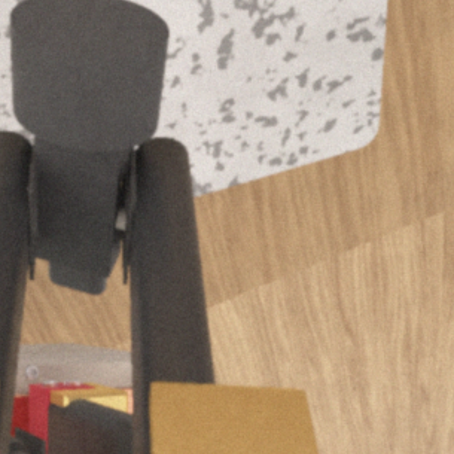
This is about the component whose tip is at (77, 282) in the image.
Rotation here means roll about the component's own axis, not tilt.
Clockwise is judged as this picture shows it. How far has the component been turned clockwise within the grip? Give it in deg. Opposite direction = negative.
17

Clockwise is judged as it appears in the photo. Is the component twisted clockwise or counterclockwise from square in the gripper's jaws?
clockwise

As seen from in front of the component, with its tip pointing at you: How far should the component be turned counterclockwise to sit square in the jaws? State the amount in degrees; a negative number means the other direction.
-17
